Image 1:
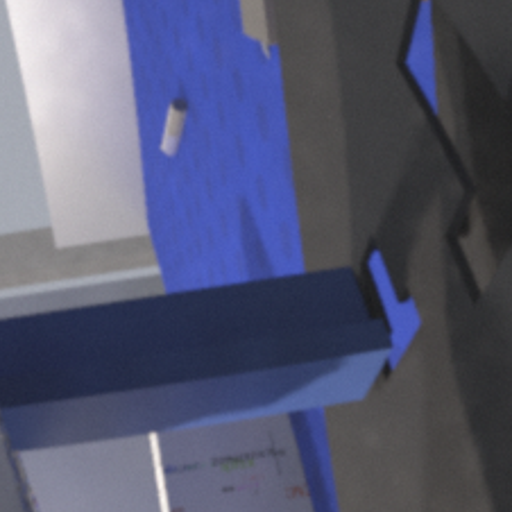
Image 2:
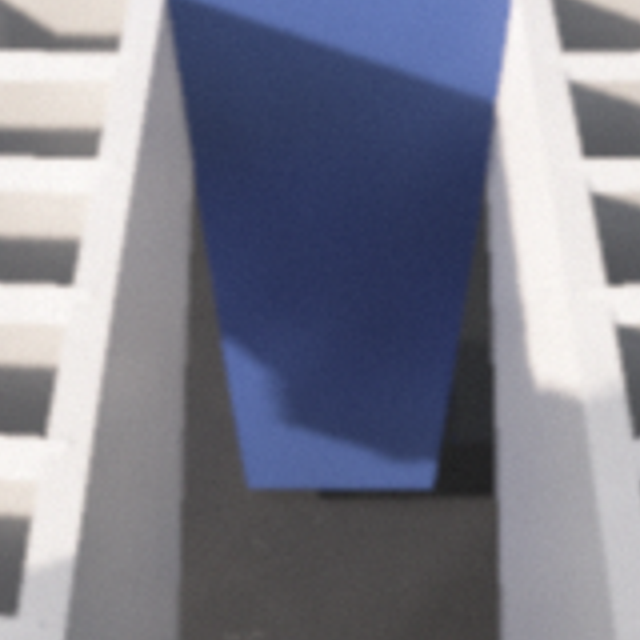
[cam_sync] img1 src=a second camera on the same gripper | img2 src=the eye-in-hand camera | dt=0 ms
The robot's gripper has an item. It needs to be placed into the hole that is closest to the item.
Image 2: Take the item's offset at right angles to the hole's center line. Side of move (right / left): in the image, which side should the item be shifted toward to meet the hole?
Right
